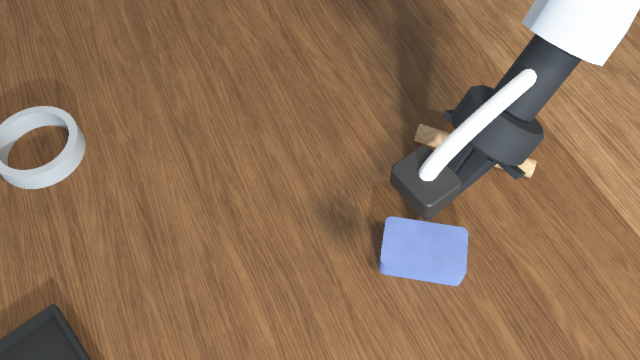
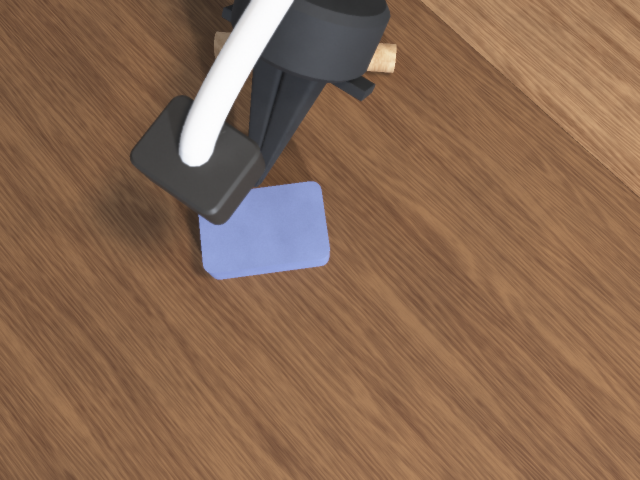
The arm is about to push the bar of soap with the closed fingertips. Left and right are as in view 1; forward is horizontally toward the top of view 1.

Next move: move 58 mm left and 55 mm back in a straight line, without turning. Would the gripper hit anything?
Yes
